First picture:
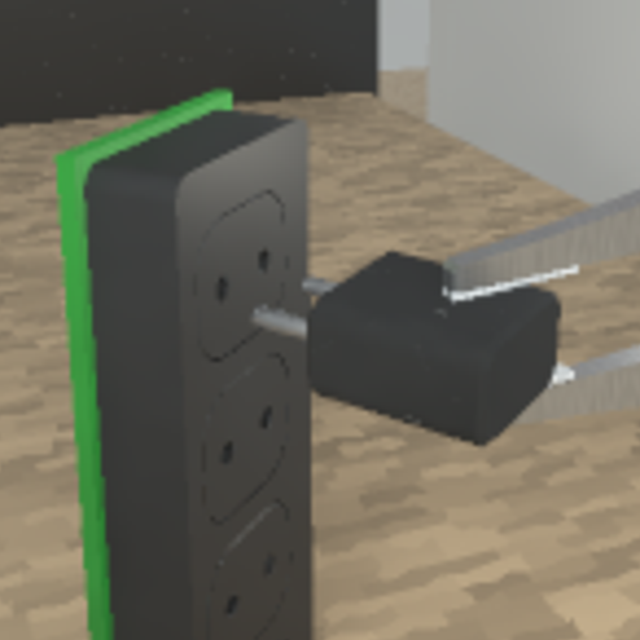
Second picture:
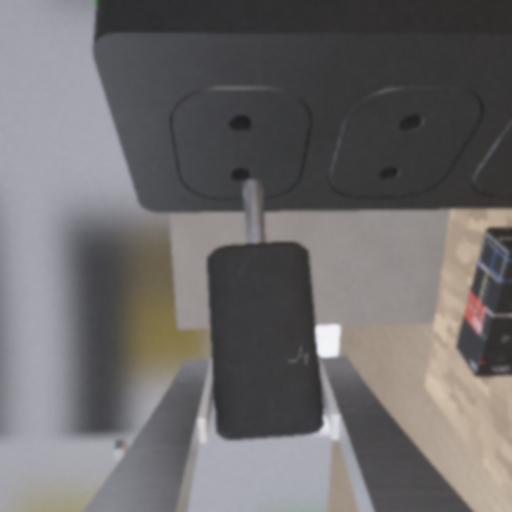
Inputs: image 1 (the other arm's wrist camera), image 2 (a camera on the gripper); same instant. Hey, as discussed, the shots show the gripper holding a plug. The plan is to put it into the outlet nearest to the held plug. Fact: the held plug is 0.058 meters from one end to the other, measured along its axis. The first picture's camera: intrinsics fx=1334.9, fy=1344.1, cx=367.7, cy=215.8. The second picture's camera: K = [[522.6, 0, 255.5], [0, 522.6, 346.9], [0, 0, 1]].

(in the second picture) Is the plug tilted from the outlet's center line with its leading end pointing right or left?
Left
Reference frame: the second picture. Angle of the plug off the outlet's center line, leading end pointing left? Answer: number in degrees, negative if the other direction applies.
+2
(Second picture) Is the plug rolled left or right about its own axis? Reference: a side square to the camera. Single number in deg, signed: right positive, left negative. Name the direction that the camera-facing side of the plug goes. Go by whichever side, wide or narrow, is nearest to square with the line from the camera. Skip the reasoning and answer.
+1
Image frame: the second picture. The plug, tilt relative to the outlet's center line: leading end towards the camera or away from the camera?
Towards
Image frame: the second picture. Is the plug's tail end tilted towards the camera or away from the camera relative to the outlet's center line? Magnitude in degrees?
7 deg away
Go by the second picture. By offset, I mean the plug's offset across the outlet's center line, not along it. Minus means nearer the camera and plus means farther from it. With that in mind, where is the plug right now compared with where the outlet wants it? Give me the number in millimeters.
+4.3 mm
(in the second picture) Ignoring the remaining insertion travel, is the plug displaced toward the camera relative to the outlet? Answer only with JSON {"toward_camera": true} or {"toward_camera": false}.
{"toward_camera": false}
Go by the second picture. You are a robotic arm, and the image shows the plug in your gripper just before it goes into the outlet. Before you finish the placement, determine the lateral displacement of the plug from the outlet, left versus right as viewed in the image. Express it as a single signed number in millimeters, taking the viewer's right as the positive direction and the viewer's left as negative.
+2.5 mm
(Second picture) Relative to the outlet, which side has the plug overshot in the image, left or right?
Right
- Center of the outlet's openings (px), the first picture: x=243, y=274
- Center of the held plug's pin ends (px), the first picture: x=281, y=299
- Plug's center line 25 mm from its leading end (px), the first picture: x=379, y=327
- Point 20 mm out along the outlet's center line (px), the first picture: x=324, y=287
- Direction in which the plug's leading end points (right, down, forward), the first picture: [-0.86, -0.20, 0.48]
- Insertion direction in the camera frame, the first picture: [-0.92, -0.13, 0.38]
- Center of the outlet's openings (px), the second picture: x=241, y=151
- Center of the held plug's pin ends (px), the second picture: x=252, y=201
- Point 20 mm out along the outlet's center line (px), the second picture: x=243, y=221
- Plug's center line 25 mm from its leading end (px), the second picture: x=259, y=297
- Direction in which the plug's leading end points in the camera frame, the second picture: [-0.07, -0.98, 0.19]
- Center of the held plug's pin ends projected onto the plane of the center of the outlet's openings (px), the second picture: x=251, y=162
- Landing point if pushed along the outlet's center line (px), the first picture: x=235, y=291
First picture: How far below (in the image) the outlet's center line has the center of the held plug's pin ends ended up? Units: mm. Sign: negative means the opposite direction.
+4.1
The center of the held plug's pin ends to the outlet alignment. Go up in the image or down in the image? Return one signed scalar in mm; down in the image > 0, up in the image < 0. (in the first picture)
-4.1
